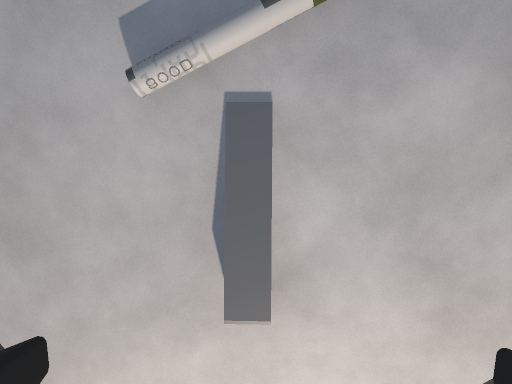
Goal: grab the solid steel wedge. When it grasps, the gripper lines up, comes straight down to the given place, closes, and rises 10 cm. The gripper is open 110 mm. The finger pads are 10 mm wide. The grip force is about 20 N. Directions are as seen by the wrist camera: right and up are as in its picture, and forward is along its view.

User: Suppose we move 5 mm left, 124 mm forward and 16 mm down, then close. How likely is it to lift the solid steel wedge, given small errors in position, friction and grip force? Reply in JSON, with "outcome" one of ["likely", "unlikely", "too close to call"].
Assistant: {"outcome": "likely"}
